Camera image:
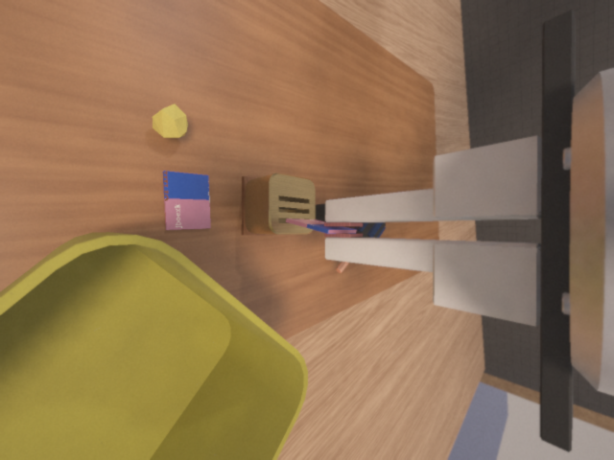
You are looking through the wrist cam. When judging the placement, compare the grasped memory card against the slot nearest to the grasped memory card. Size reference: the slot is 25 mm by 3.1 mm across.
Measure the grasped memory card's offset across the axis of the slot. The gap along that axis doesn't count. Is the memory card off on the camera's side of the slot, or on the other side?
the camera's side
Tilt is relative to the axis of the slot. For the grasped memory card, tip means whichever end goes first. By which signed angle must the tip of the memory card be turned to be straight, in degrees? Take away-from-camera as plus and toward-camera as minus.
+2°
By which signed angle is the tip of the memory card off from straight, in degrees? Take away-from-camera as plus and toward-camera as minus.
-2°
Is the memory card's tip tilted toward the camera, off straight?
Yes.
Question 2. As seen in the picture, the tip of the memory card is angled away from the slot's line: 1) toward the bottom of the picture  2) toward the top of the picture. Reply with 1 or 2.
2
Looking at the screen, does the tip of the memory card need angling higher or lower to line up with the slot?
Lower
